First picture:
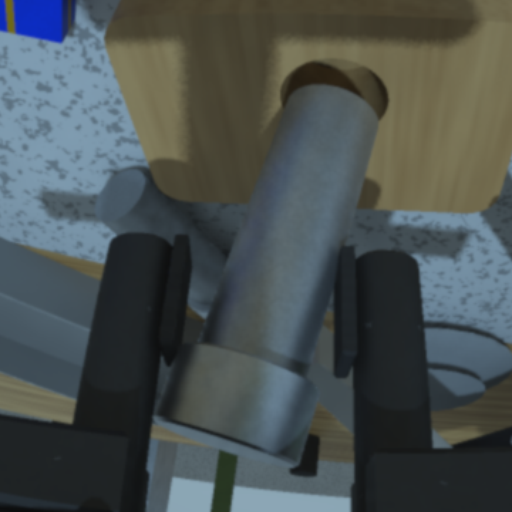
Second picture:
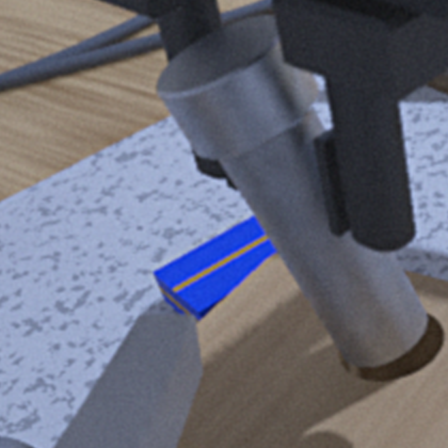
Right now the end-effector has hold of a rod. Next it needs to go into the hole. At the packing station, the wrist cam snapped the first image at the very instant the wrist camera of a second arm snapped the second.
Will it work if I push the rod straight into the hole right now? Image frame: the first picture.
No. Tilt the rod's tail end 10.7° to the right and 7.0° nearer to the camera, pivoting on its tip. Then push it straight in.
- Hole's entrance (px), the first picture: [334, 99]
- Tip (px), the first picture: [332, 116]
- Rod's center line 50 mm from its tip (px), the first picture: [244, 384]
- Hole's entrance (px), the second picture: [391, 343]
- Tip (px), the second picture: [384, 333]
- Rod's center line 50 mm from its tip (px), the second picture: [249, 105]
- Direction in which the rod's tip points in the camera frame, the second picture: [0.37, 0.75, 0.55]
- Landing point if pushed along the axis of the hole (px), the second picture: [388, 346]
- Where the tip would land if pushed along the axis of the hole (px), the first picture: [333, 103]
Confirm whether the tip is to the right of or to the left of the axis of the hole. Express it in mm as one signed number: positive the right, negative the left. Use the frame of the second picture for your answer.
-0.8
